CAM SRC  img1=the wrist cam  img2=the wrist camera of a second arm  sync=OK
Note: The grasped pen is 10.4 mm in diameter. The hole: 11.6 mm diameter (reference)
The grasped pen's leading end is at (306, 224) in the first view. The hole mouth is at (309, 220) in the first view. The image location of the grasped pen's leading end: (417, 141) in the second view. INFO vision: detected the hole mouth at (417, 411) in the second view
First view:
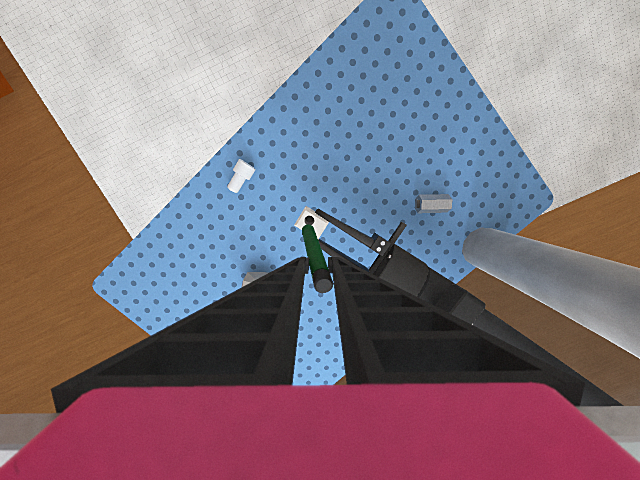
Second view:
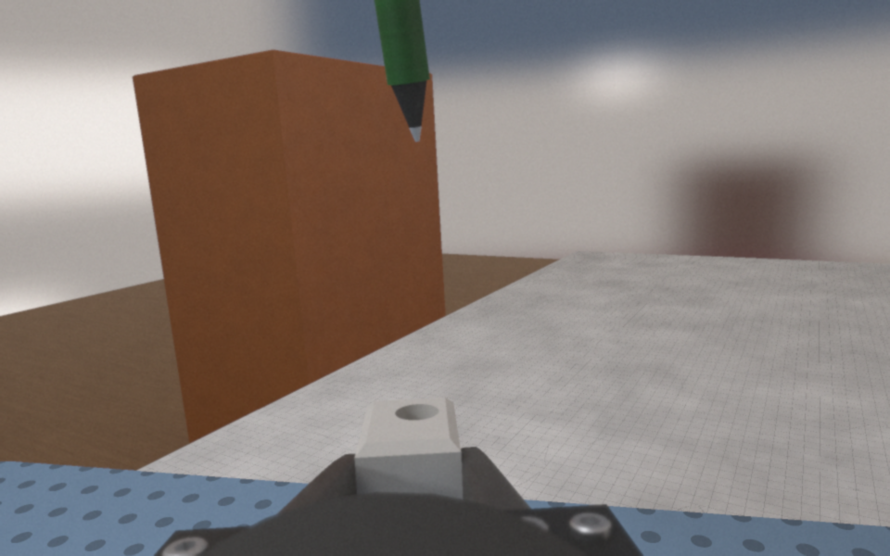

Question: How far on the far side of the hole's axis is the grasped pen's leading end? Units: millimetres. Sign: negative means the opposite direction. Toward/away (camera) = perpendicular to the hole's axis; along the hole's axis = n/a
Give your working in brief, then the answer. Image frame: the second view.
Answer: Leading end at (417, 141), hole at (417, 411)
Gap along the axis ≈ 69.9 mm
Pushed straight in, it lands at (429, 407)
Its miss has a component of 3.2 px to the far side
Scale that way ≈ 1.36 px/mm
Offset = 3.2 / 1.36 = 2.4 mm
So: +2.4
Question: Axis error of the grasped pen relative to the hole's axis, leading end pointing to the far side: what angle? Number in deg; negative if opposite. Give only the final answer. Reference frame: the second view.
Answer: +12
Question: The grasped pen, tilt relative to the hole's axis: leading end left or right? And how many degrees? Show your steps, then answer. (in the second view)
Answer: Leading end at (417, 141)
20 mm back along its center line: (405, 56)
If it were straight, that would be at (413, 57)
The difference has a component of 8.5 px left
At about 4.15 px/mm, that's 8.5 / 4.15 = 2.0 mm
Its rear end leans asin(2.0 / 20) = 6° that way, so its leading end points right
So: 6° right
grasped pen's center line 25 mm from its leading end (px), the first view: (309, 234)
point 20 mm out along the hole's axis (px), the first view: (308, 222)
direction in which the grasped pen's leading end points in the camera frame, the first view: [-0.14, -0.37, 0.92]
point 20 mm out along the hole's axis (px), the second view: (413, 338)
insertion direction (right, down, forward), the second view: [0.04, 0.99, 0.15]
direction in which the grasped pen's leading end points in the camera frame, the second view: [0.13, 0.92, 0.37]
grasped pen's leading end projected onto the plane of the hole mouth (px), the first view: (309, 217)
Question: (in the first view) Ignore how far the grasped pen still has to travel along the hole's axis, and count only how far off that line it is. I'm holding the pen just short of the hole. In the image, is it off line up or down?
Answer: up
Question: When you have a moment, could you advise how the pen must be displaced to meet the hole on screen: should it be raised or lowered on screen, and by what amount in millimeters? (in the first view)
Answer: Lowered, 4.1 mm
